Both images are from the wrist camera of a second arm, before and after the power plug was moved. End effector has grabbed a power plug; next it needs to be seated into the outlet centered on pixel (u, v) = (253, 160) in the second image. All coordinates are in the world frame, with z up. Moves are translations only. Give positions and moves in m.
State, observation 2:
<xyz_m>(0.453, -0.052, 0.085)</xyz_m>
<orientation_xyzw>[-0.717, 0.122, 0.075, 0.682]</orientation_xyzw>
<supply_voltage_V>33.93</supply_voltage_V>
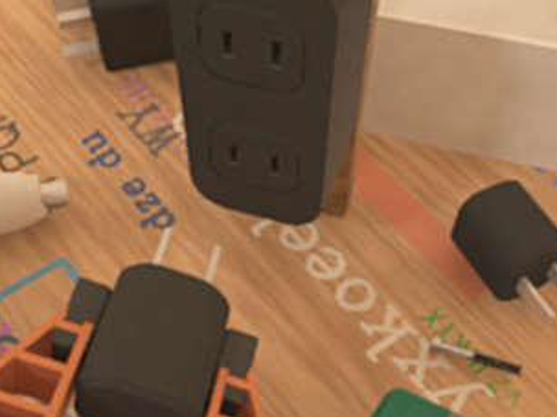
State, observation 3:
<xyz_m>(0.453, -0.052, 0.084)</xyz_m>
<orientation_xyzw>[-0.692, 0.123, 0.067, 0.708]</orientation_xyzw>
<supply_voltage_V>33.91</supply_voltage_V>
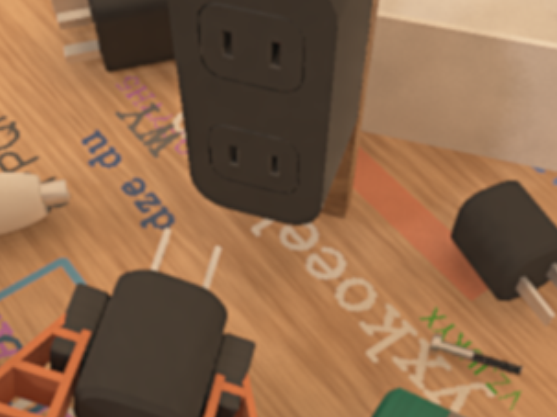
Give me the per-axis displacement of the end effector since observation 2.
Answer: (0.000, 0.000, -0.001)

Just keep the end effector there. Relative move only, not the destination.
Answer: (0.000, 0.000, 0.000)
